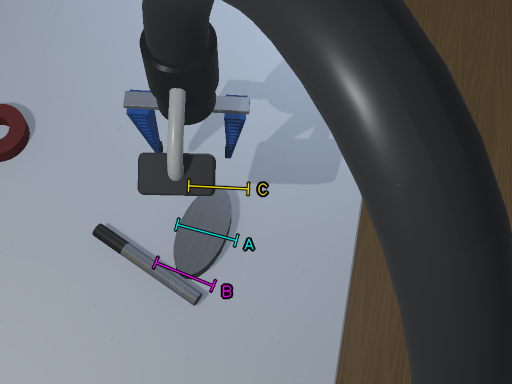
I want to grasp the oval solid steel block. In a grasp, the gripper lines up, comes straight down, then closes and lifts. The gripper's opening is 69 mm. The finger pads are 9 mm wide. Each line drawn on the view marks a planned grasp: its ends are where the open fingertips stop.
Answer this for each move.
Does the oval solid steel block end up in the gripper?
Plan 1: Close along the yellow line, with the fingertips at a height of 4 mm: No
